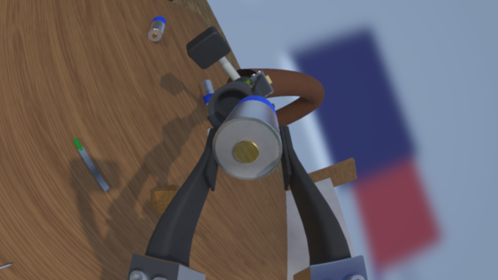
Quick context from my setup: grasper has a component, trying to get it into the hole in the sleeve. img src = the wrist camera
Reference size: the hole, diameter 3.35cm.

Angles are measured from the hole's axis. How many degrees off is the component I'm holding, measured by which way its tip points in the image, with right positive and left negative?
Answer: 3°
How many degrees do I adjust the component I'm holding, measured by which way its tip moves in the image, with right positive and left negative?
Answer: -3°
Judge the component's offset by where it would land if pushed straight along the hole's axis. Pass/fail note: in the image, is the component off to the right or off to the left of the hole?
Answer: Off to the right
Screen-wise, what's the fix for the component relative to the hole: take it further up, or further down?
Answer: Take it further up on the screen.
